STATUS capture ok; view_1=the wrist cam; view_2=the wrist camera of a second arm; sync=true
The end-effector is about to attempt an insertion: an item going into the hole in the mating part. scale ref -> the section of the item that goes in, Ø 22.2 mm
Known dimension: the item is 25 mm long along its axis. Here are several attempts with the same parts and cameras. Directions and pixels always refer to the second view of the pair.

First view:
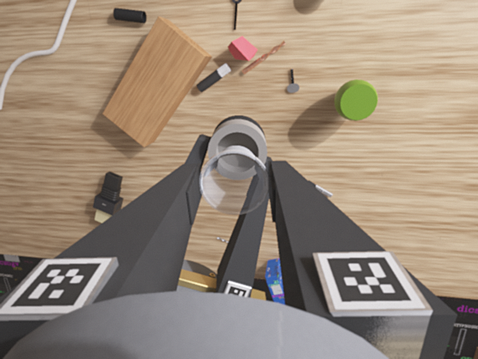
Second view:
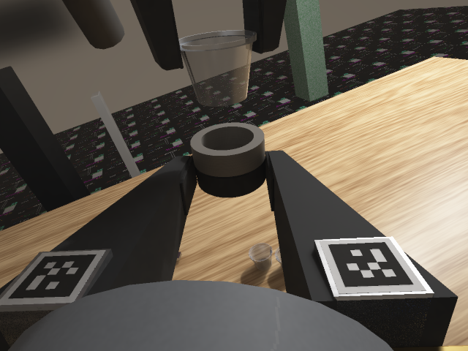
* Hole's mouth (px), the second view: [227, 137]
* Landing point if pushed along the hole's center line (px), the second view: [227, 137]
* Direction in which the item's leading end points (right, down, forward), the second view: [0.09, 0.84, 0.54]

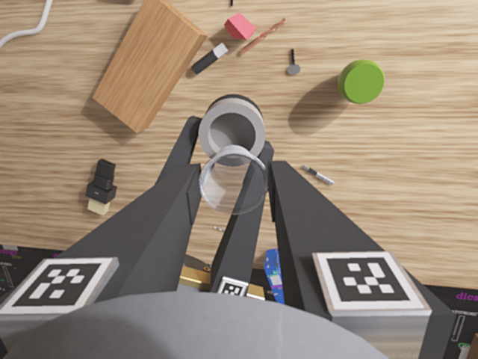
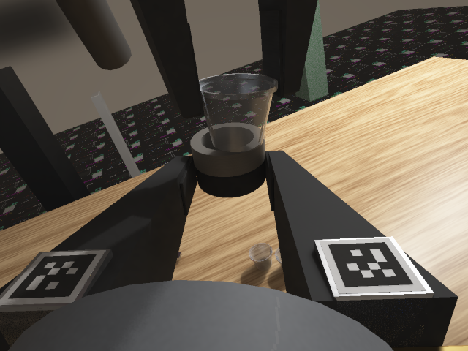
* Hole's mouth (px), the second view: [227, 137]
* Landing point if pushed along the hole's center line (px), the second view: [238, 149]
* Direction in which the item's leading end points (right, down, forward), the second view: [0.04, 0.86, 0.51]

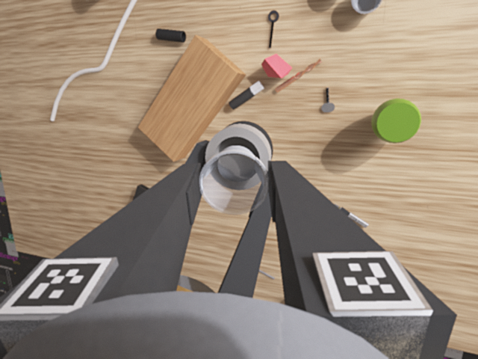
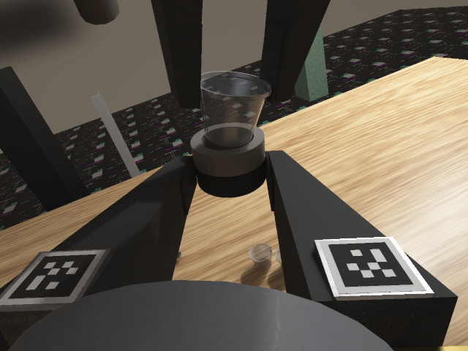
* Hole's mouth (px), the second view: [227, 137]
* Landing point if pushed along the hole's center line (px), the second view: [228, 139]
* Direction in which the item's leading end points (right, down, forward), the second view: [-0.09, 0.82, 0.56]

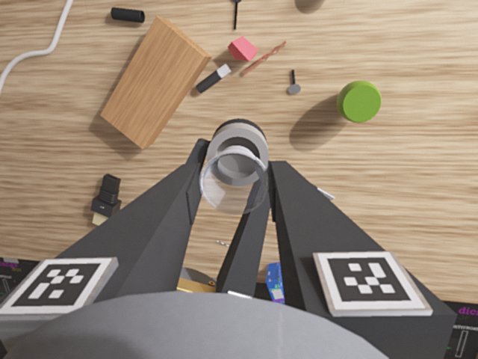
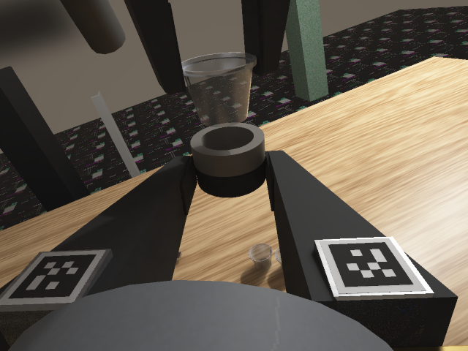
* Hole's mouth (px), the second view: [227, 137]
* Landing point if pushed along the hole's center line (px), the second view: [226, 137]
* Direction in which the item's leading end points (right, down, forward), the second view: [0.10, 0.84, 0.54]

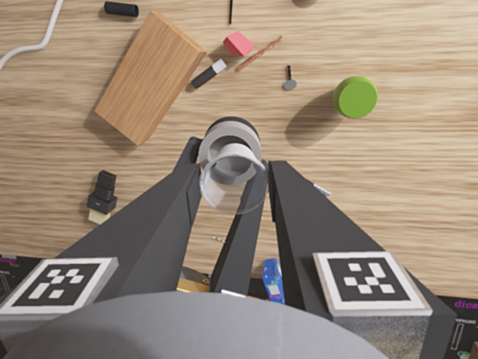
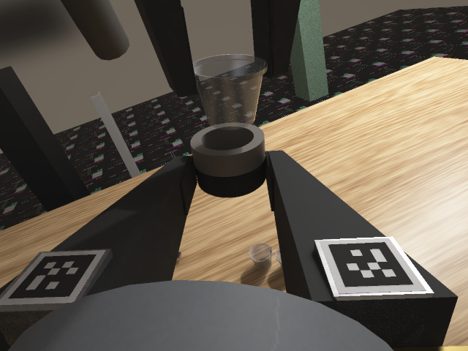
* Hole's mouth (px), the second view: [227, 137]
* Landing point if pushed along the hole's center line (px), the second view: [233, 135]
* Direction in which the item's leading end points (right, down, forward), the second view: [0.05, 0.81, 0.59]
